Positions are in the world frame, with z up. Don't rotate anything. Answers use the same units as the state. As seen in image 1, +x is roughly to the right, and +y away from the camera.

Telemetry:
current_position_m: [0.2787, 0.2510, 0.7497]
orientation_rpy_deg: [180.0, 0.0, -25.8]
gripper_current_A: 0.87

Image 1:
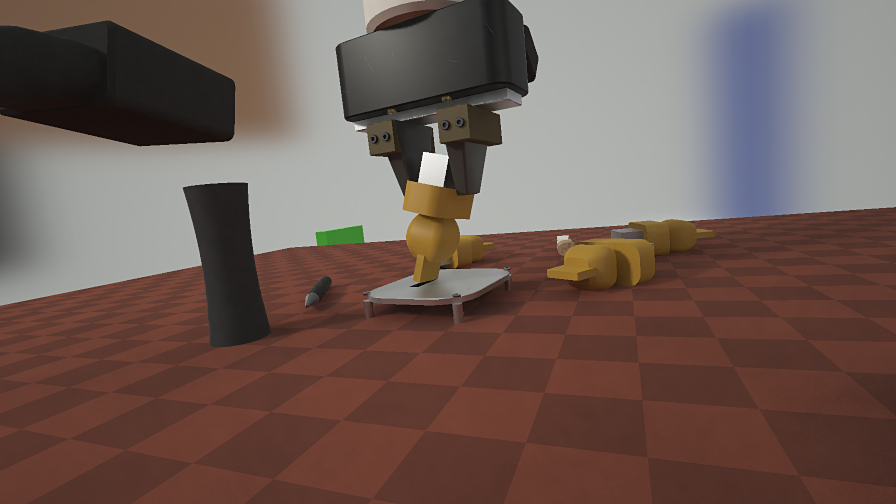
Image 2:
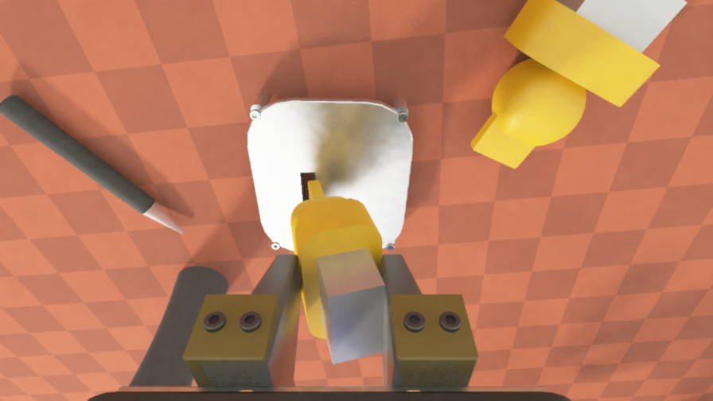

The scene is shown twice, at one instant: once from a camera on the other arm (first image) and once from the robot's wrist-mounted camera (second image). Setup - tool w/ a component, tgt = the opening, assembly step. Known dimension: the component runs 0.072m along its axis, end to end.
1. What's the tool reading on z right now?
0.7497
